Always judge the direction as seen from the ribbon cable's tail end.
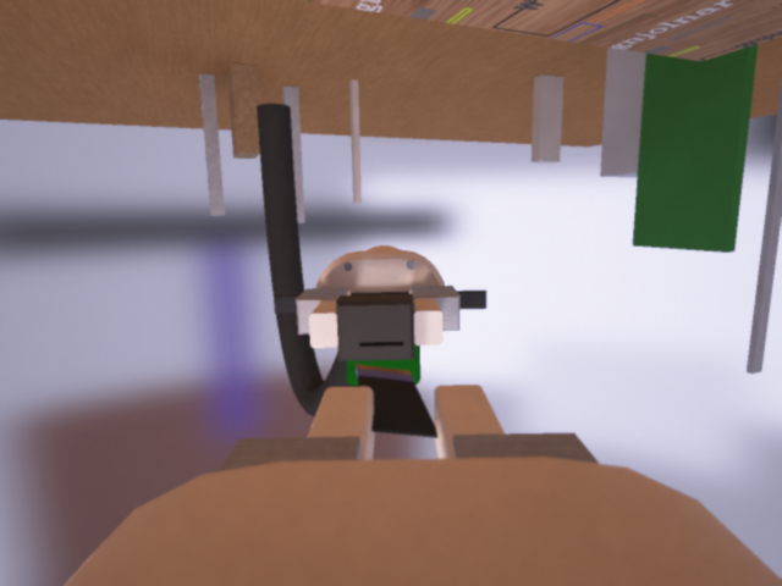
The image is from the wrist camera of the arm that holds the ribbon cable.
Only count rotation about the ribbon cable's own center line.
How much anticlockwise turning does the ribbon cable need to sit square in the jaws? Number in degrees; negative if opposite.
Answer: 11
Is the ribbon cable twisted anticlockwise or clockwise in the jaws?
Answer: Clockwise
